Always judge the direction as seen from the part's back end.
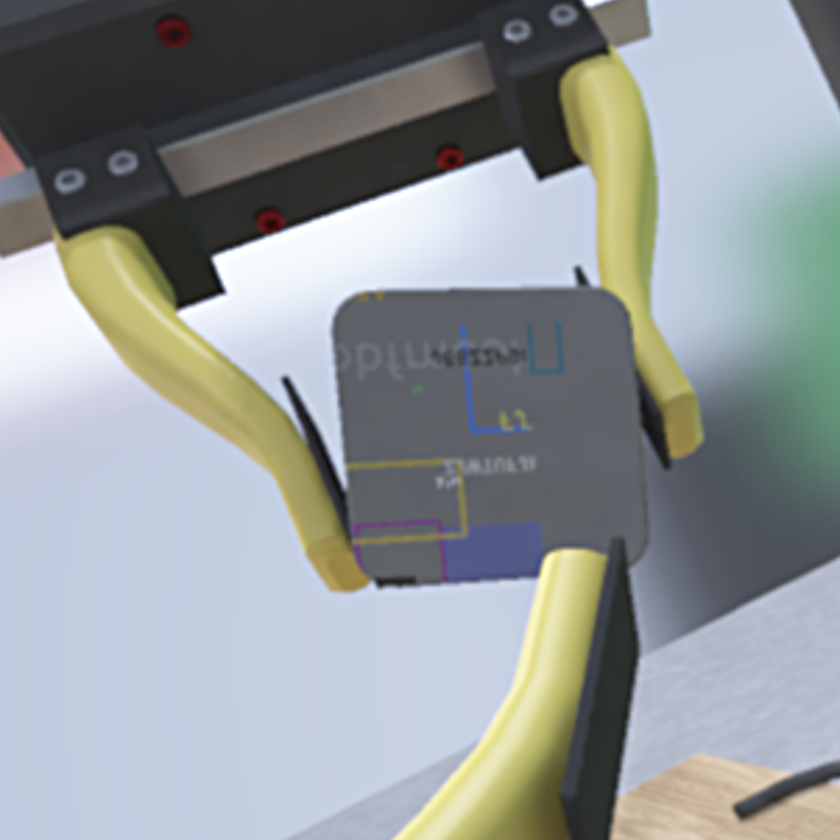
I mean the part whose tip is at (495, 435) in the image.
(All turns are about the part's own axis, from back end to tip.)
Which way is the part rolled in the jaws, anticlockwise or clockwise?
anticlockwise
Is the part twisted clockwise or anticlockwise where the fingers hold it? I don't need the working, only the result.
anticlockwise
